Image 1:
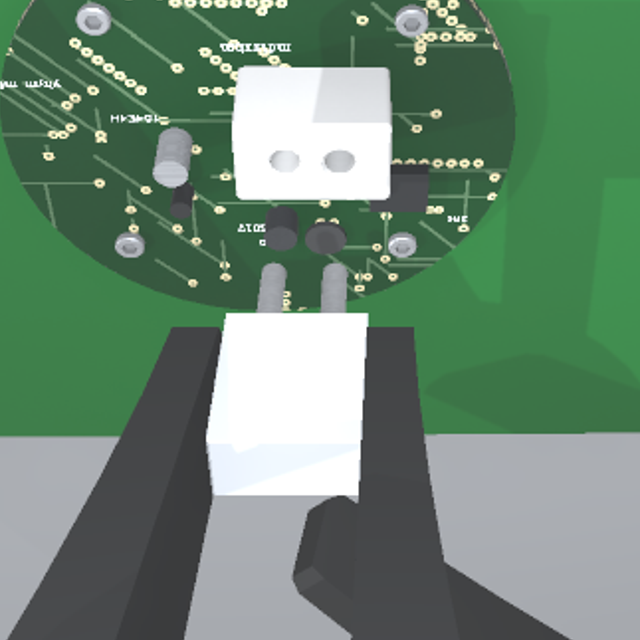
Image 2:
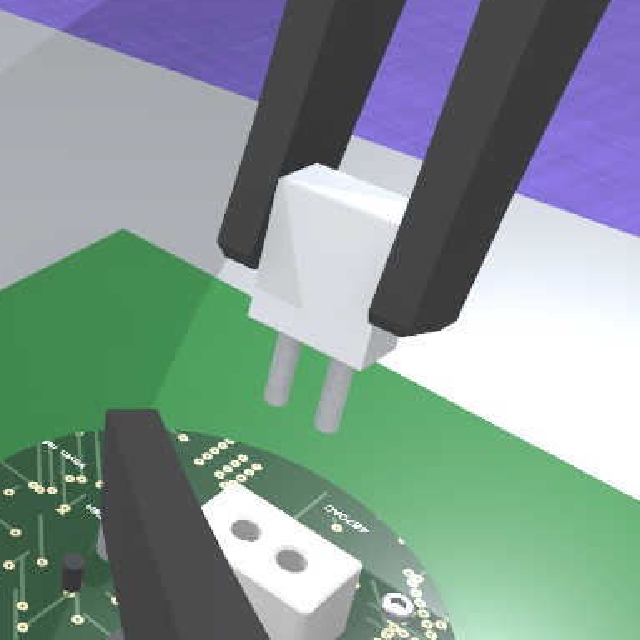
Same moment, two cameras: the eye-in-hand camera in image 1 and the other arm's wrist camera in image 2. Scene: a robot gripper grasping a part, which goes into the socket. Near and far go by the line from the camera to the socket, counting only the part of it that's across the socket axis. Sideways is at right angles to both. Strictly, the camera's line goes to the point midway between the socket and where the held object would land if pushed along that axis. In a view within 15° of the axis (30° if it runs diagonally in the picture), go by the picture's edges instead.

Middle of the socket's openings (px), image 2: (269, 543)
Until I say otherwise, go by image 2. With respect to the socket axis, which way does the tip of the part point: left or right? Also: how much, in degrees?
1.2 degrees left
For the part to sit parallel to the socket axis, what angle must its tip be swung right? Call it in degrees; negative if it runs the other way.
1.2
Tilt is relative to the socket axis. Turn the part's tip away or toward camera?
away
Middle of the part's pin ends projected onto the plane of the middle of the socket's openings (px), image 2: (271, 537)
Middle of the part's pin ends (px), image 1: (304, 272)
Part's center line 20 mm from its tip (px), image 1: (294, 381)
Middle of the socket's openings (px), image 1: (312, 163)
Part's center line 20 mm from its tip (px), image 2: (332, 285)
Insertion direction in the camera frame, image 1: [-0.03, -0.66, 0.75]
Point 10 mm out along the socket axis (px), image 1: (311, 210)
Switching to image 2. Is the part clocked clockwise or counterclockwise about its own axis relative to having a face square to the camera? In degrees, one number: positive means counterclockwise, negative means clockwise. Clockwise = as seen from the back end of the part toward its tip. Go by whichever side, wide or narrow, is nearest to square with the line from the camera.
-24.7
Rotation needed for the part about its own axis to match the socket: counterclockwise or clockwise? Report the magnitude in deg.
1.3 degrees clockwise
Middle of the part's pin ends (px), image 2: (300, 413)
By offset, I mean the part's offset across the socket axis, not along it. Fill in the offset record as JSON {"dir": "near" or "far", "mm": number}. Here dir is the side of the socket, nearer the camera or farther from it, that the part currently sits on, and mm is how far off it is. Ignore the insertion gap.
{"dir": "far", "mm": 1.5}
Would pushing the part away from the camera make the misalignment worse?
Yes
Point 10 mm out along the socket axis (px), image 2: (280, 492)
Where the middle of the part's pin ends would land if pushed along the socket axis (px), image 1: (309, 156)
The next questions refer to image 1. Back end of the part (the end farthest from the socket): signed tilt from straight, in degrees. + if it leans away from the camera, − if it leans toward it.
-5.9°
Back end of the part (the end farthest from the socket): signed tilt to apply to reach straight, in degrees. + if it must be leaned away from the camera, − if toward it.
5.9°
